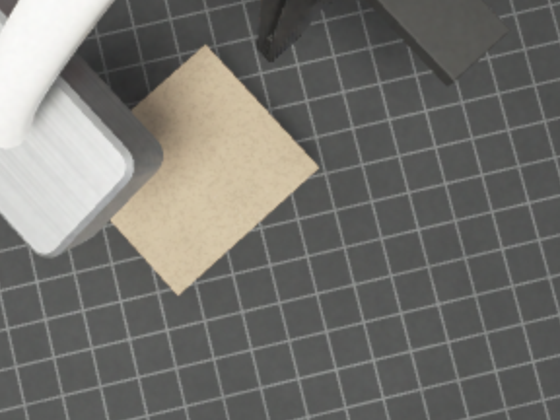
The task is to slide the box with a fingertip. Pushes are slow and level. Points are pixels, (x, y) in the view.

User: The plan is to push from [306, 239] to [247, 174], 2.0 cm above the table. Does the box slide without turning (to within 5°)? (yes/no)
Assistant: no
